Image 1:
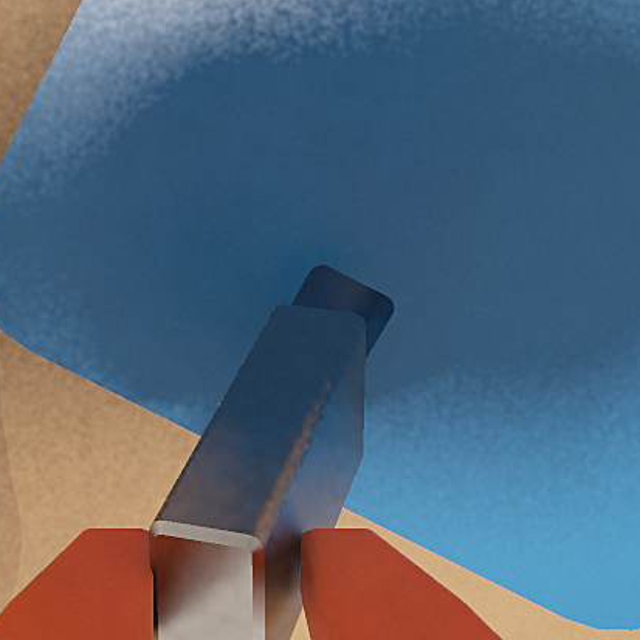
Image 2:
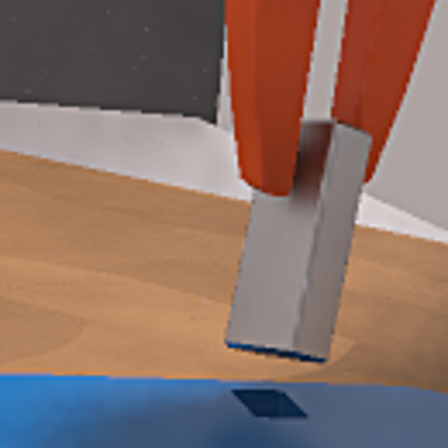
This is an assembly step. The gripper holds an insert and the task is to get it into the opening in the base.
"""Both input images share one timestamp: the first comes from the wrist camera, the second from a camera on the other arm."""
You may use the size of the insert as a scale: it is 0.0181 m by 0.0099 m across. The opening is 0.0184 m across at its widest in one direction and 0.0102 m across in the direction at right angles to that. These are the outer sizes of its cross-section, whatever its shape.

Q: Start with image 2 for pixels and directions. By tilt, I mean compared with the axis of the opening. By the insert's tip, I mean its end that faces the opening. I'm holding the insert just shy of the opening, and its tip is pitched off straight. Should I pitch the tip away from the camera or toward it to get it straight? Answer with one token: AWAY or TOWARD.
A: AWAY

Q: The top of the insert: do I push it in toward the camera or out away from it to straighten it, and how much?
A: In toward the camera, 16.1 degrees

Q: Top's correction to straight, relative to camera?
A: 16.1° toward the camera.

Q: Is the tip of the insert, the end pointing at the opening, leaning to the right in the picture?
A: No
